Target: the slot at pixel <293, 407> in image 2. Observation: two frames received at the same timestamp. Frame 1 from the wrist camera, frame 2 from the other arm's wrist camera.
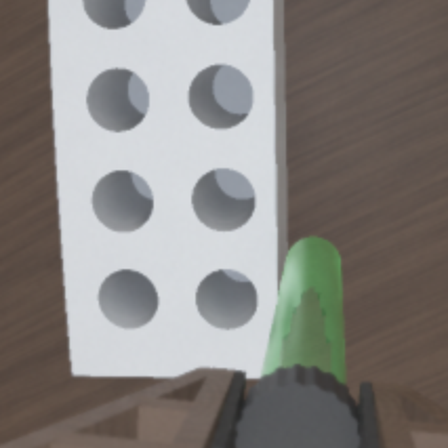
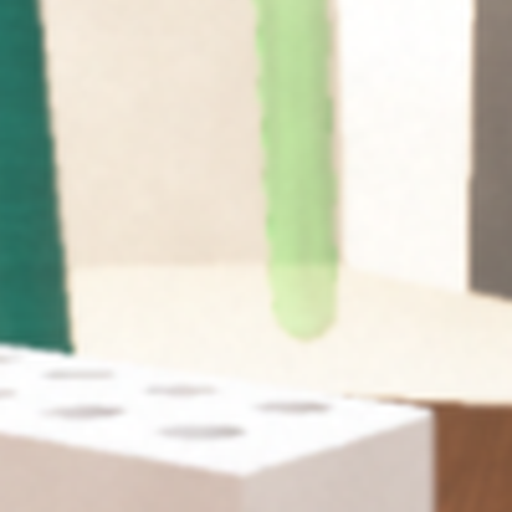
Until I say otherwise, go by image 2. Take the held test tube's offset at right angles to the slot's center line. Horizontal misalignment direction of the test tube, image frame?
right
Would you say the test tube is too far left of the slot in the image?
No
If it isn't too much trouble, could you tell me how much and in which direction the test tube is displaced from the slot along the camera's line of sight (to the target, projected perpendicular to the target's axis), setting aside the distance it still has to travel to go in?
26 mm away from the camera
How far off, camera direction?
26 mm too far from the camera.
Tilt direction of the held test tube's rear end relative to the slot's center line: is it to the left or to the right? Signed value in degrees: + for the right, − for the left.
-1
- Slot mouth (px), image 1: (226, 299)
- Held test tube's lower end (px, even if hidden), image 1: (313, 258)
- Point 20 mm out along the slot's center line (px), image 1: (217, 322)
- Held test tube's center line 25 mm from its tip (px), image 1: (311, 283)
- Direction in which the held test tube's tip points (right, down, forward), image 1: [0.08, -0.28, 0.96]
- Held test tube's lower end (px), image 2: (306, 339)
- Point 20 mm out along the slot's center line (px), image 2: (289, 293)
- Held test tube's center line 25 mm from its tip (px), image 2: (300, 204)
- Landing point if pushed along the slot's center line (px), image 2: (307, 381)
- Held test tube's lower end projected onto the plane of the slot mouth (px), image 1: (314, 250)
